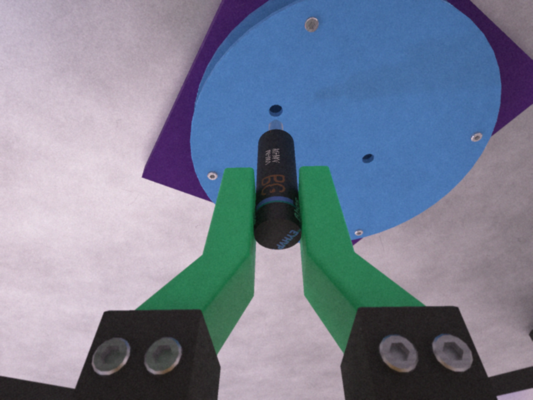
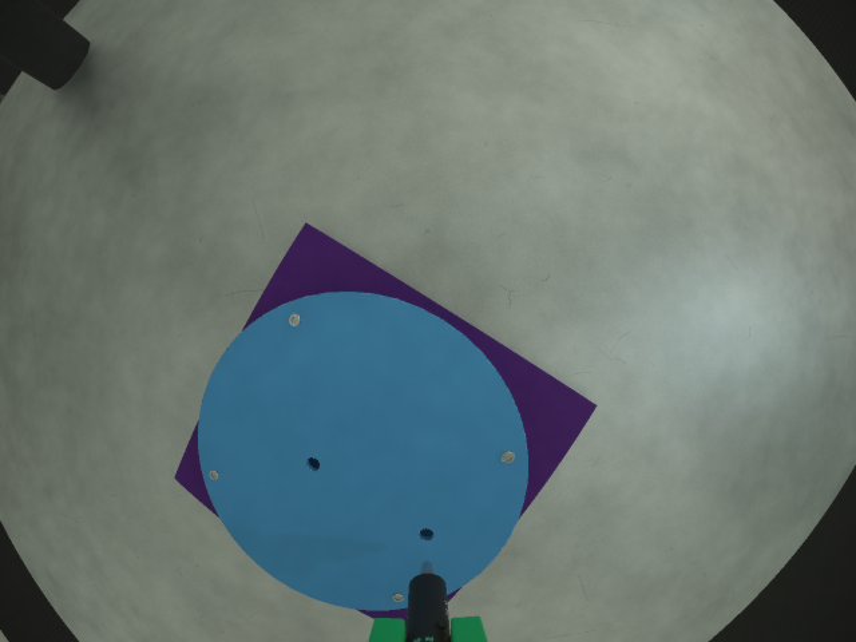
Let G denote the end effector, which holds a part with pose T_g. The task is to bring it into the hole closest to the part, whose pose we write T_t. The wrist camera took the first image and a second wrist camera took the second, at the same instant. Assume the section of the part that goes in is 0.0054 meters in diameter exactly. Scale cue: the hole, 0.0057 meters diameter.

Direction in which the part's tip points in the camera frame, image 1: [0.00, -0.70, 0.72]
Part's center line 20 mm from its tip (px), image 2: (427, 598)
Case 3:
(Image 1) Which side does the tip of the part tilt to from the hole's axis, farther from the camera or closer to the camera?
Farther
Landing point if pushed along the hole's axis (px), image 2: (429, 543)
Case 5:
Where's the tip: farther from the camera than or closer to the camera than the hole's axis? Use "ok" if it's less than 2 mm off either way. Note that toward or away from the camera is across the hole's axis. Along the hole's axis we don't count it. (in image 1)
Closer
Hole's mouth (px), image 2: (426, 534)
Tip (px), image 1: (275, 122)
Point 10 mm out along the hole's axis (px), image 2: (424, 547)
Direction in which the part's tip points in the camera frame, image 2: [-0.01, 0.00, 1.00]
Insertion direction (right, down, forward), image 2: [0.06, 0.03, 1.00]
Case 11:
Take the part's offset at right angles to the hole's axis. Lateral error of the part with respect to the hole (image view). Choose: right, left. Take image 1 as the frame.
Left
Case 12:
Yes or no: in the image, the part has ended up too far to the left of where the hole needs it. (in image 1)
Yes
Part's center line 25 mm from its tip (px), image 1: (276, 164)
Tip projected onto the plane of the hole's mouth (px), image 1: (272, 101)
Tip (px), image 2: (427, 563)
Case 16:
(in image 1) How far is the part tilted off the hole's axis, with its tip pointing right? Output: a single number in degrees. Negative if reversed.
3
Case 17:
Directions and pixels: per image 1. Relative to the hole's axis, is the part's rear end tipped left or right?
Left
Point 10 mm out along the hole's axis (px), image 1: (277, 124)
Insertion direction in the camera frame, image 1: [-0.06, -0.72, 0.69]
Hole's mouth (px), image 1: (275, 110)
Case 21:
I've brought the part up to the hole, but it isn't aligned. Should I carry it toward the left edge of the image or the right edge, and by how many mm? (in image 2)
The left edge, 1.6 mm
